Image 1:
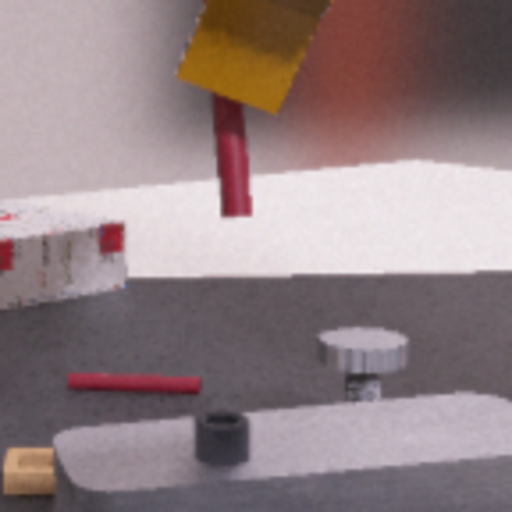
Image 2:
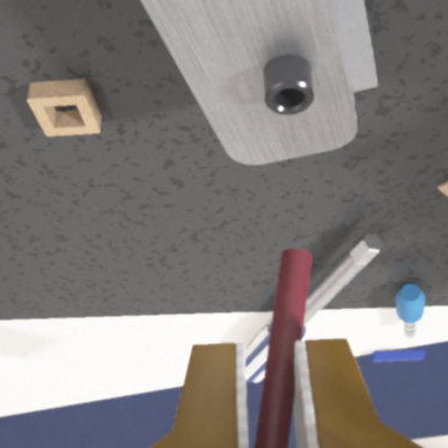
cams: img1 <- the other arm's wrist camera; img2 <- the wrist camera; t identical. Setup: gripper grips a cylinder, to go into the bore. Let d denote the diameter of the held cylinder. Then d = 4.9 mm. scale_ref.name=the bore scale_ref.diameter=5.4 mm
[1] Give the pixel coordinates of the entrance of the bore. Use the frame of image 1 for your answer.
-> [221, 418]
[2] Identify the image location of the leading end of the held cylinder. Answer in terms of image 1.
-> [237, 217]
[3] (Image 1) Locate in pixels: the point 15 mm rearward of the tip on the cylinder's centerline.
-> [229, 123]
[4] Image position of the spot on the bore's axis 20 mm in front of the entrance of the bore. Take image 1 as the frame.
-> [221, 301]
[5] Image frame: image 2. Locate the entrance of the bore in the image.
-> [289, 100]
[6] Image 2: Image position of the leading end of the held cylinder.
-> [296, 255]
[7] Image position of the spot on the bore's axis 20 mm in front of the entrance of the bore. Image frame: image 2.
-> [296, 191]
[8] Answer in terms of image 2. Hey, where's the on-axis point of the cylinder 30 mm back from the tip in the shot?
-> [271, 445]
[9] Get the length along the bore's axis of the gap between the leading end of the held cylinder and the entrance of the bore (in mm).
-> 33.6 mm
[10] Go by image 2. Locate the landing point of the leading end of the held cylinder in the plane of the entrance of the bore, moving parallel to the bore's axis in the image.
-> [284, 90]
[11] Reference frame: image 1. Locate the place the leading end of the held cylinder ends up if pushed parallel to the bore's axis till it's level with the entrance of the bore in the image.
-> [237, 416]
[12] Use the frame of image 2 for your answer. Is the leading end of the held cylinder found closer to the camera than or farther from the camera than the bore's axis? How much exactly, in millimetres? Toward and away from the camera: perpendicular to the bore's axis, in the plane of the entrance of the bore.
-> Closer, 2.7 mm
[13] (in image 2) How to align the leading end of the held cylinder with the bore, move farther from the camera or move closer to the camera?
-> Farther
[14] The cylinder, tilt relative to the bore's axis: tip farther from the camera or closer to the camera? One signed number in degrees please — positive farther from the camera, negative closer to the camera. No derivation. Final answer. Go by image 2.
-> -3.1
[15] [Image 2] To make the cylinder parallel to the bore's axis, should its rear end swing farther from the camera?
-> No
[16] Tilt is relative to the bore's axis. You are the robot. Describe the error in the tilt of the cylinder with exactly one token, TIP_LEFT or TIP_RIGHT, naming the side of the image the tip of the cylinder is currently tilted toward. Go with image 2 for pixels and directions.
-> TIP_RIGHT
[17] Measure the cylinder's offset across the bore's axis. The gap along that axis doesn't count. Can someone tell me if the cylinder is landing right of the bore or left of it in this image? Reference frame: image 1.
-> It's landing right of it.
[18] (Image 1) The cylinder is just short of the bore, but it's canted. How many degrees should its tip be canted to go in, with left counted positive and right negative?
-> +4.5°
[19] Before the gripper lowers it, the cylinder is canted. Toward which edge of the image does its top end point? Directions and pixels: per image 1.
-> Left
